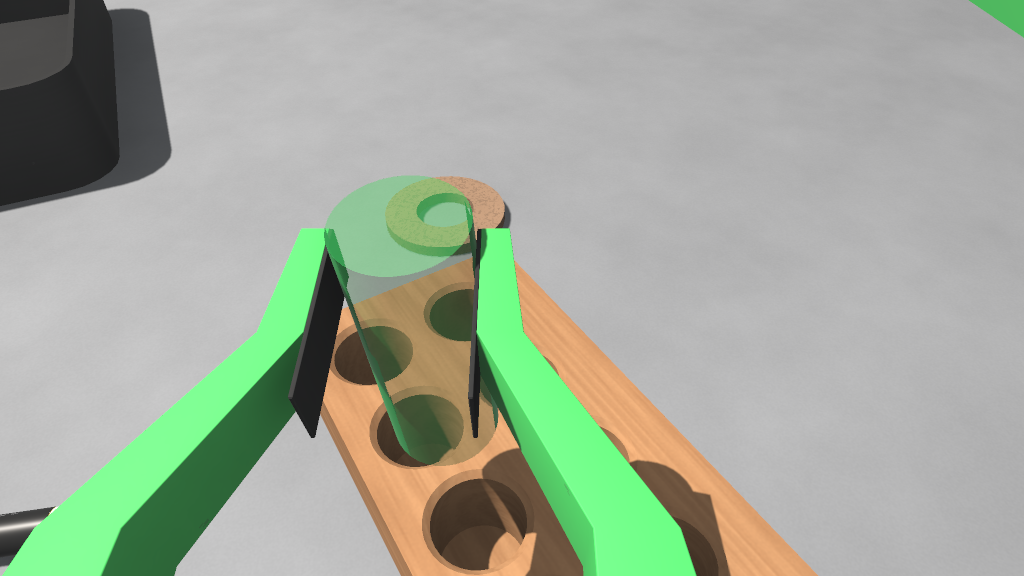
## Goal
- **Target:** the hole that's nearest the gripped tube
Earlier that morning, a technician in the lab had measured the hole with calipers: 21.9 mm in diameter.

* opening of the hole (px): x=478, y=518
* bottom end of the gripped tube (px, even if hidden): x=447, y=420
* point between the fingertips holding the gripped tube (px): x=410, y=253
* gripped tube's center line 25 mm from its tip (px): x=429, y=347
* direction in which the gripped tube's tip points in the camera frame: [0.04, 0.66, 0.75]
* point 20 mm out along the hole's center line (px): x=473, y=470
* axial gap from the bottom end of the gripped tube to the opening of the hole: 27 mm
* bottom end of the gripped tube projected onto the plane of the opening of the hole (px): x=456, y=488

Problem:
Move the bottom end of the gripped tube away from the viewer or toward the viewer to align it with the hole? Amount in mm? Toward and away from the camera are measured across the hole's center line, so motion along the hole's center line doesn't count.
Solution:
8 mm toward

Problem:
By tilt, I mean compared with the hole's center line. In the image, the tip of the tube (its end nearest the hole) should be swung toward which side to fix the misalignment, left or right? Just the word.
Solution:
left

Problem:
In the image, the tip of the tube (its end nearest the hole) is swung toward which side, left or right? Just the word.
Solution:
right

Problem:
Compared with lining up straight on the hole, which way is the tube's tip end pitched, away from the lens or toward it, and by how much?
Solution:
Away from the lens, 5°

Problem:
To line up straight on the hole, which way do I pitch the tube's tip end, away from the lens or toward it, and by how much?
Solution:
Toward the lens, 5°

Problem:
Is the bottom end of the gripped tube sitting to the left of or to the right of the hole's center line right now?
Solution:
left

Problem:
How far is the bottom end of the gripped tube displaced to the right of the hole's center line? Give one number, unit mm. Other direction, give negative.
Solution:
-4
